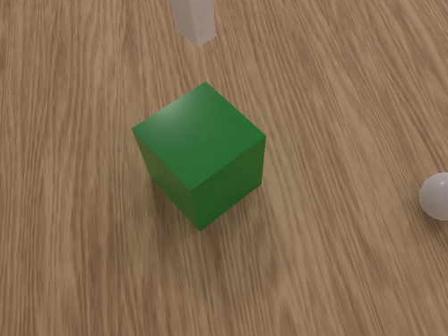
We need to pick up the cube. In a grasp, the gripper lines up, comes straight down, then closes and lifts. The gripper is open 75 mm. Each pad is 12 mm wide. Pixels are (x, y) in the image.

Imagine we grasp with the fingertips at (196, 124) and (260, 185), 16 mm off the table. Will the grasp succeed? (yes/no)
yes
